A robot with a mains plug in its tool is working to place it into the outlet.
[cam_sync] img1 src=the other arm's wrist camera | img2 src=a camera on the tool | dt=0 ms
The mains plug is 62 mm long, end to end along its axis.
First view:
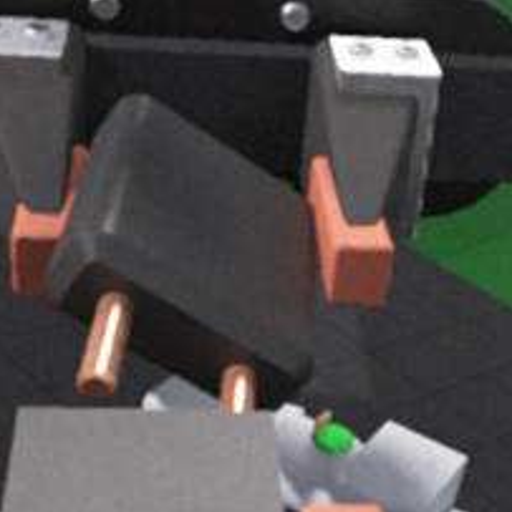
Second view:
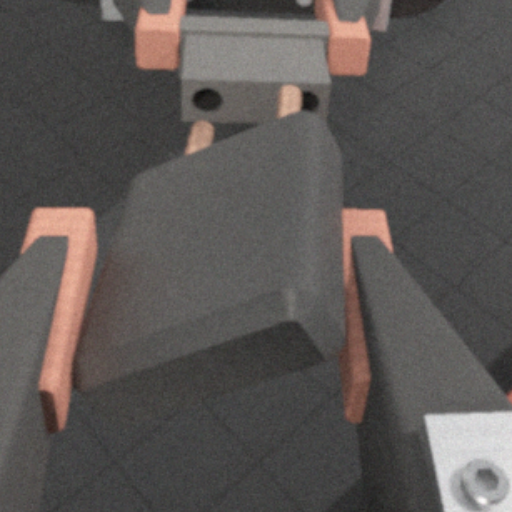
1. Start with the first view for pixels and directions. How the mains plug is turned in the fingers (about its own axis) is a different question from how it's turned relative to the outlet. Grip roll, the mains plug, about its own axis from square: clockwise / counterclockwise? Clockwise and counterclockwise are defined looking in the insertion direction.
counterclockwise
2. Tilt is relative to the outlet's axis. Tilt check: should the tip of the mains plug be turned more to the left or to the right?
right
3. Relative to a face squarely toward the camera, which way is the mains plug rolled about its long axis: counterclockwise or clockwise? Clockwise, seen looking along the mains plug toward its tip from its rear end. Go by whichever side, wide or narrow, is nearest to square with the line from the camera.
counterclockwise
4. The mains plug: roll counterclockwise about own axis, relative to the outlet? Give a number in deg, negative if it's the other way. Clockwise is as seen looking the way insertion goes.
31
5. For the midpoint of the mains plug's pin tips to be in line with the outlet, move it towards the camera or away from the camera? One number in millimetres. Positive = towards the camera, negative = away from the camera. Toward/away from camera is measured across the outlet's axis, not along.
0.3
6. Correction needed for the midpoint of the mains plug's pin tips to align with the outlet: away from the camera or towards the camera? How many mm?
towards, 0.3 mm
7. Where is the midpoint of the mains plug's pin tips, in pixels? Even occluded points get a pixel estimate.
(164, 426)
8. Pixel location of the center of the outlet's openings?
(147, 441)
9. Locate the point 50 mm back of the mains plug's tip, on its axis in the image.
(202, 212)
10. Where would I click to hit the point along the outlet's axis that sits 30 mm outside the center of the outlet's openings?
(151, 294)
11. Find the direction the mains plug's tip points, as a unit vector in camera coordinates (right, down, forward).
[-0.01, 0.58, -0.82]
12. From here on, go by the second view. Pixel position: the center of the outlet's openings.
(256, 102)
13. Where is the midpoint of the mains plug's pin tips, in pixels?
(245, 111)
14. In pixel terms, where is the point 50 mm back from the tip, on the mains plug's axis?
(213, 306)
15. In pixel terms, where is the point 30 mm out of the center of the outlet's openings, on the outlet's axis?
(260, 201)
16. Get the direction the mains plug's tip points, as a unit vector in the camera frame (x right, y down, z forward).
[-0.01, -0.52, 0.85]
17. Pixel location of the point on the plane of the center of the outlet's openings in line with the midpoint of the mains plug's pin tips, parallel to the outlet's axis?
(245, 103)
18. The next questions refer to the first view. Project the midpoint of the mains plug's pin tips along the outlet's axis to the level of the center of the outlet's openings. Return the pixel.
(164, 443)
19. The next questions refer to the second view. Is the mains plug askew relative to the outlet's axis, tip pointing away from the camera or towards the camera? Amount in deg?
away, 1°
